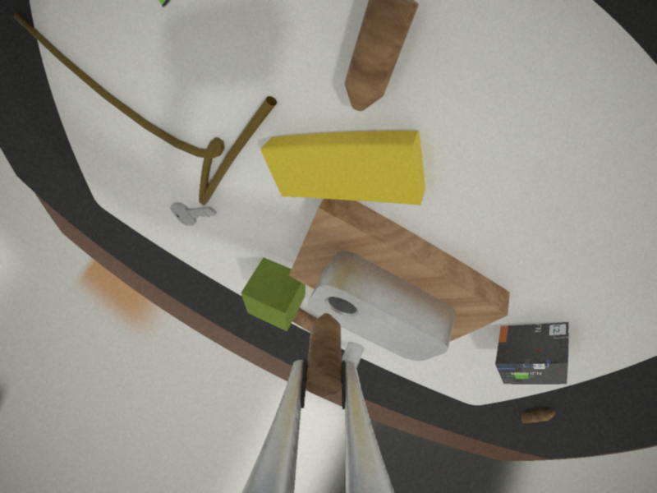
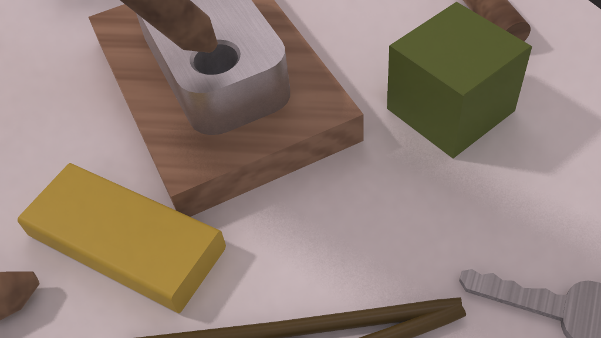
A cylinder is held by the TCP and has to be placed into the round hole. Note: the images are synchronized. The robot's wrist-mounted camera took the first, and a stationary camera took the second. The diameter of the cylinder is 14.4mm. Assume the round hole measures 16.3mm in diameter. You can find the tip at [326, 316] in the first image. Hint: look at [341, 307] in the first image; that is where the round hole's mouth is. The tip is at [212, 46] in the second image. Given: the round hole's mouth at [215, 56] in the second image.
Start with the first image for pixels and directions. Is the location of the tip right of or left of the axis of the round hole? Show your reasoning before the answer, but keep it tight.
Tip at [326, 316], round hole at [341, 307]
Gap along the axis ≈ 9.2 mm
Pushed straight in, it lands at [333, 301]
Its miss has a component of 9.5 px left
Scale that way ≈ 1.94 px/mm
Offset = 9.5 / 1.94 = 4.9 mm
Answer: Left

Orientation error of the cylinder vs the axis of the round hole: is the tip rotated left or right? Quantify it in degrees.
Left, 15°

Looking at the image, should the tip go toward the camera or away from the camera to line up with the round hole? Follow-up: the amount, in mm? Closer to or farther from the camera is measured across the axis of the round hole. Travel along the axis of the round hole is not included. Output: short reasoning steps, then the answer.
The first image: tip at [326, 316], round hole at [341, 307]
The second image: tip at [212, 46], round hole at [215, 56]
Let g be the gap along the axis, d the offset away from the first image's camera, and s the offset to the right in the first image
s ≈ -4.9 mm
In the first image it looks 7.5 mm out along the axis: 0.91 g + 0.42 d + 0.01 s = 7.5
In the second image it looks -0.1 mm across the axis (right is positive): 0.93 d - 0.36 s = -0.1
Solving: g = 9.2 mm, d = -2.0 mm
Answer: Away, 2.0 mm

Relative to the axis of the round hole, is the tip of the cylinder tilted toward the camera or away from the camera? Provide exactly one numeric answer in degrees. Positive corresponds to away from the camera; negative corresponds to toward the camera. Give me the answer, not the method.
29
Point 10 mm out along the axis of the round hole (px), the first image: [334, 323]
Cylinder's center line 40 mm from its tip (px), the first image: [324, 379]
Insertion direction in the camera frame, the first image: [0.39, -0.73, 0.56]
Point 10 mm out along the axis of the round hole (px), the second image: [209, 35]
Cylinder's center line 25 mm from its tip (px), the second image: [158, 2]
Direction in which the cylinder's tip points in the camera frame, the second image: [0.60, 0.44, 0.66]
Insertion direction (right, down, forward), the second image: [0.08, 0.61, 0.79]
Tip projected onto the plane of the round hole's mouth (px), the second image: [217, 66]
